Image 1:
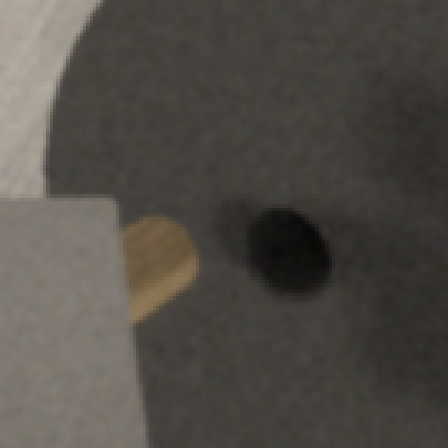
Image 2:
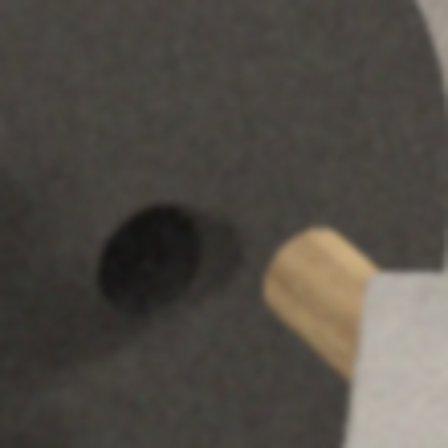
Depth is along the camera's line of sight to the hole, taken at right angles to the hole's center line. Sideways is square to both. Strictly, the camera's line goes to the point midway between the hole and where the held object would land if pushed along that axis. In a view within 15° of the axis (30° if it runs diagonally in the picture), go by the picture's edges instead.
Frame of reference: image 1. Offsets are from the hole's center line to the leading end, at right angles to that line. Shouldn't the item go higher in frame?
No
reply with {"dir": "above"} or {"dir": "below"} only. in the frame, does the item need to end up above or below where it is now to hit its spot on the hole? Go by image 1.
{"dir": "below"}
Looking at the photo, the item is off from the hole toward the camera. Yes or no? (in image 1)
No
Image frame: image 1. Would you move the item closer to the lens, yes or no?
Yes
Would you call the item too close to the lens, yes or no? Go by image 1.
No
